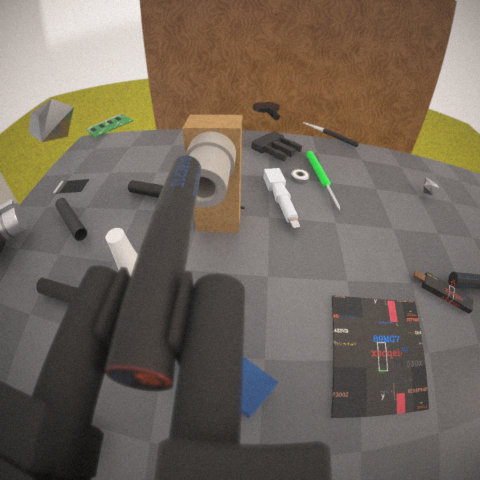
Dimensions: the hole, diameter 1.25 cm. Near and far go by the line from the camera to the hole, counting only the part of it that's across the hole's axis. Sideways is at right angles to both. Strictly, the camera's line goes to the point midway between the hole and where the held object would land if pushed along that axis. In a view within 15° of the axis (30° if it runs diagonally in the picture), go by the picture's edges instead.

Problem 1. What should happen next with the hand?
Swing the gripped part's back end 3 degrees left and 11 degrees away from the camera, pivoting on its leading end. Shift the gripped part 9.1 mm right and 13.6 mm away from the camera. Then slide it straight in.
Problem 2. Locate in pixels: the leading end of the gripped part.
[186, 169]
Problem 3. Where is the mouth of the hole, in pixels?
[202, 189]
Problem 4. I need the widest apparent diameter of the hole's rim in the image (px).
27 px
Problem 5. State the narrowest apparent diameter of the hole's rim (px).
20 px
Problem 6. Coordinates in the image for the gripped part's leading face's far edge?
[183, 181]
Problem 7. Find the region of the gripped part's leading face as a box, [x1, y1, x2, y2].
[171, 155, 201, 182]
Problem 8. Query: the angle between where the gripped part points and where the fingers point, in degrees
5 degrees
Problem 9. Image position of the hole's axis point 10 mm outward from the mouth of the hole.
[198, 203]
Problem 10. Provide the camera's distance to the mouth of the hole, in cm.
12.2 cm
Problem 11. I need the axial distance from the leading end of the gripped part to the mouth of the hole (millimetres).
6.8 mm
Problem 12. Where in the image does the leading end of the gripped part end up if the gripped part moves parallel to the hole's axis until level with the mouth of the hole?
[189, 160]
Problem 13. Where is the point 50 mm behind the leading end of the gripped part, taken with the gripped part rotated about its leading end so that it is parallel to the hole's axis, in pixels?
[151, 272]
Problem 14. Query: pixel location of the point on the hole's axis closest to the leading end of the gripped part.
[199, 198]
